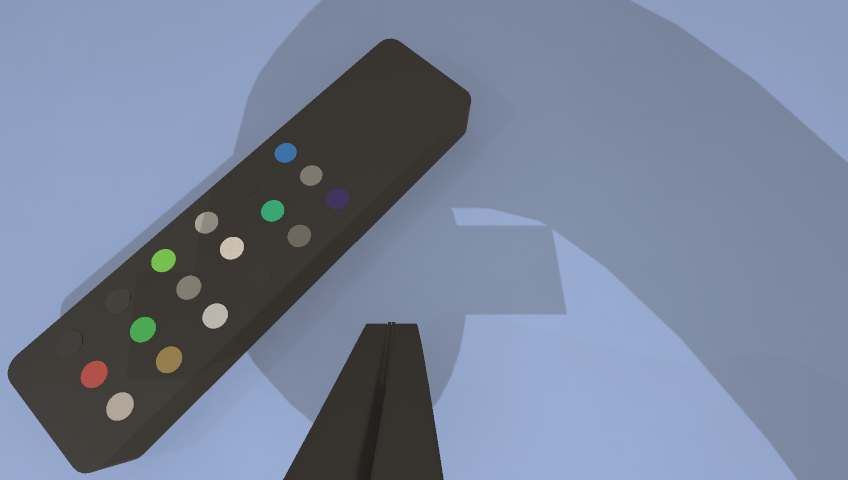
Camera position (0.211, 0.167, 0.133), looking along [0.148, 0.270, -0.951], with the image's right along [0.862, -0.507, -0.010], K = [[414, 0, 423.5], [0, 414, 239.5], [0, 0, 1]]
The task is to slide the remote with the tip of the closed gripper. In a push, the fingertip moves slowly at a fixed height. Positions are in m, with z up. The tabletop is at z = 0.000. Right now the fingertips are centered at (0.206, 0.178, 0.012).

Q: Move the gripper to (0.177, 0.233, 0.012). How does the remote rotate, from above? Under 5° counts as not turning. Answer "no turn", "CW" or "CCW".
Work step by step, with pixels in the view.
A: The push goes from (392, 346) to (225, 239).
In the view, it goes mostly left.
The center of mass is at (272, 229). Projected to the push's height, it's at (268, 225).
The push's line passes below the center of mass.
Pushing left, below the center of mass, turns it clockwise.
Answer: CW
